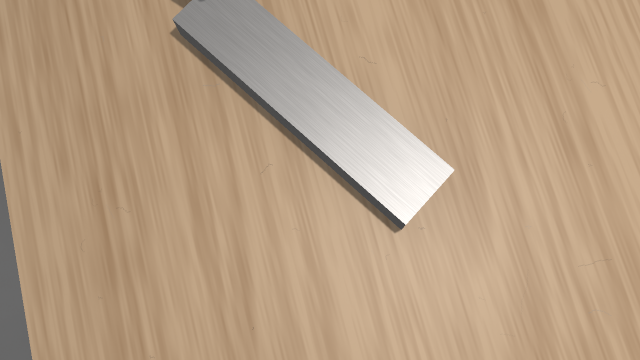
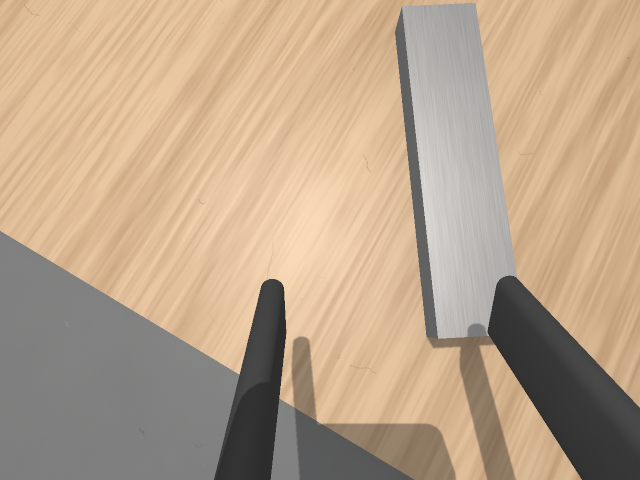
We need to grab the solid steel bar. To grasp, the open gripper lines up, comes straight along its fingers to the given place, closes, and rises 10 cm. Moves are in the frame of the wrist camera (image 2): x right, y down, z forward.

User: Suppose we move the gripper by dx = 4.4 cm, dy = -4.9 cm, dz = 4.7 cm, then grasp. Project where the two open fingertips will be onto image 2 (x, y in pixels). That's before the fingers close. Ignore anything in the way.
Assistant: (397, 174) and (545, 172)

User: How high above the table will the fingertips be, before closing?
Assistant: 2.7 cm

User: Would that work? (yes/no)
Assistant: no

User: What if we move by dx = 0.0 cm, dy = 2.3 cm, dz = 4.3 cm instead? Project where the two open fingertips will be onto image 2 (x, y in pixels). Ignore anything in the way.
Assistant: (294, 346) and (446, 344)

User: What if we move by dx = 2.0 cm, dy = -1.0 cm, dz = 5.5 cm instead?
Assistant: (341, 266) and (482, 264)

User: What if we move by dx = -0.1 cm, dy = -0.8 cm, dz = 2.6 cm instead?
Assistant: (289, 276) and (458, 273)

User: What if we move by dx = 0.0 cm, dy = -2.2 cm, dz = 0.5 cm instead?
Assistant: (287, 239) and (484, 236)
